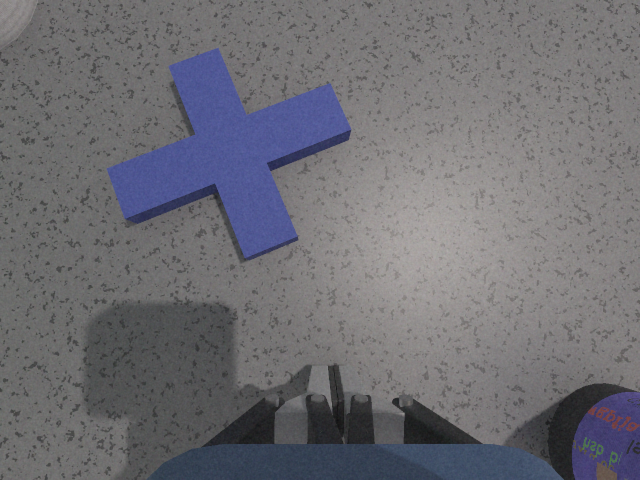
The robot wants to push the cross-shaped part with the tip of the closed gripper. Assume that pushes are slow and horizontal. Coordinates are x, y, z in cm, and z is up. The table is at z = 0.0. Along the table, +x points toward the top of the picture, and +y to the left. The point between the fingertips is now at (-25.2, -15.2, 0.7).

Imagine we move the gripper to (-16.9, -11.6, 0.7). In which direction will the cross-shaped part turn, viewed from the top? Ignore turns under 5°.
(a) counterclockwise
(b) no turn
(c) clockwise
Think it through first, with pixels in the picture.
The push goes from (332, 380) to (253, 190).
In the picture, it goes mostly up.
The center of mass is at (233, 153).
The push's line passes through the center of mass.
Pushing up, through the center of mass, slides it with almost no turn.
Answer: b

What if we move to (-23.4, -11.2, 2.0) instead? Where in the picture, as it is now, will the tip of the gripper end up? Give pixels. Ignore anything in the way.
(234, 340)

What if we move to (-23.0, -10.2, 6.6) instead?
(161, 346)

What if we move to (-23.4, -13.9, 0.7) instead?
(301, 336)

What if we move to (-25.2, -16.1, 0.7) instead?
(352, 380)
